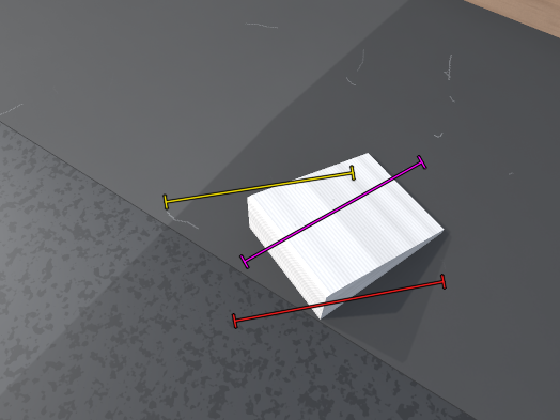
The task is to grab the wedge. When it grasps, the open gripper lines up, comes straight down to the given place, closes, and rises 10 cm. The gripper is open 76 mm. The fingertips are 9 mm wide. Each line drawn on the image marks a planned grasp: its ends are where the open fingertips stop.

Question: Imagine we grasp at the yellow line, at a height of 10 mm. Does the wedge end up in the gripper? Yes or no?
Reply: No
